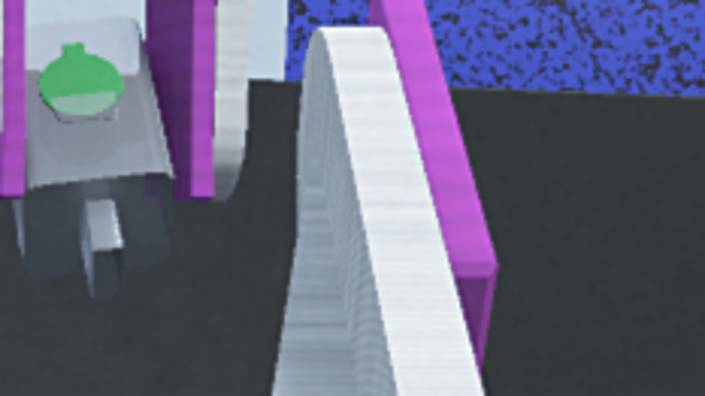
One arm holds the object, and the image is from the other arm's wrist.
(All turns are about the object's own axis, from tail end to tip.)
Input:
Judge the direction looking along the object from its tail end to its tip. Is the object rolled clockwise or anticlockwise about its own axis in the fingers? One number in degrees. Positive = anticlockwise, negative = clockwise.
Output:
-11

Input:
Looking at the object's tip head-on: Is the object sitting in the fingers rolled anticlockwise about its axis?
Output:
Yes
